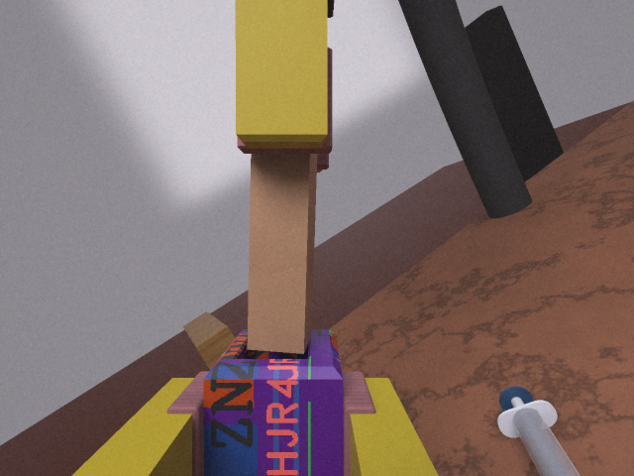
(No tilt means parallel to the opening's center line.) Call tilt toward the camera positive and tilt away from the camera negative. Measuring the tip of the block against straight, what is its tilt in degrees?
-4°
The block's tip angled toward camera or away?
away
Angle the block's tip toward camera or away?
toward
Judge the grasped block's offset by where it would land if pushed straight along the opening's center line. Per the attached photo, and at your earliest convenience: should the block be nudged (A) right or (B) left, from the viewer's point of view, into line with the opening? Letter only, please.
B
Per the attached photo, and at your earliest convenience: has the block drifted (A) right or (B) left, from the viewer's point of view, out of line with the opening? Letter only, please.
A
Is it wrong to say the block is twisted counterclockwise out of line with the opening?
Yes
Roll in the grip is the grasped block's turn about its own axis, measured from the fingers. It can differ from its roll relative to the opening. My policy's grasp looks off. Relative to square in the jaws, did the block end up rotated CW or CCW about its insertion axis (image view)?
CW
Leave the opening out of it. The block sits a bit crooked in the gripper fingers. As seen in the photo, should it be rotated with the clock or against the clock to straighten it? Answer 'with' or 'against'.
against
